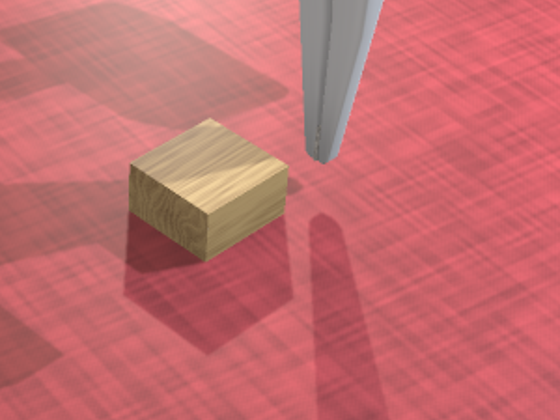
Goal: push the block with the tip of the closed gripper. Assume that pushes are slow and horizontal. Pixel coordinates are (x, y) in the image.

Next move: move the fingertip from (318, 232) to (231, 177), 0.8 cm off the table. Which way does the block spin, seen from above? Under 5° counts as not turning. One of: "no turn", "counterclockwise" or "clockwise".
counterclockwise

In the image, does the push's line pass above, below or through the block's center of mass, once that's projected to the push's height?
Above it

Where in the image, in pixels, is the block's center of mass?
(207, 188)

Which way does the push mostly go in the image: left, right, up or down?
left
